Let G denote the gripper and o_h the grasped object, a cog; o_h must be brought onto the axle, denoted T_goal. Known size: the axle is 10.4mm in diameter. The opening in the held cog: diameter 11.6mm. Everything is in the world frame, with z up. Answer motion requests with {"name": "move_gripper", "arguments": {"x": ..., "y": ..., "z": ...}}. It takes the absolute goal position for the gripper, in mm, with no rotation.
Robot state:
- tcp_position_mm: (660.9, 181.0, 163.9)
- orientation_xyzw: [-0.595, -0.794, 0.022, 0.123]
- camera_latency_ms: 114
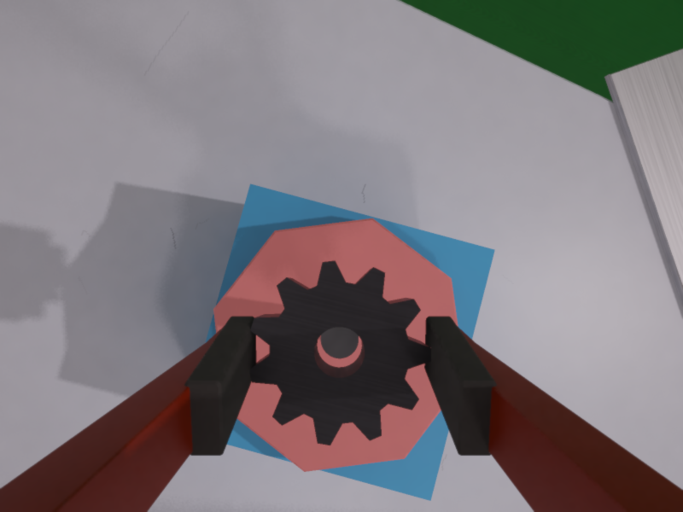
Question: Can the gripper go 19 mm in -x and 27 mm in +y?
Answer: {"name": "move_gripper", "arguments": {"x": 641.9, "y": 208.0, "z": 163.9}}
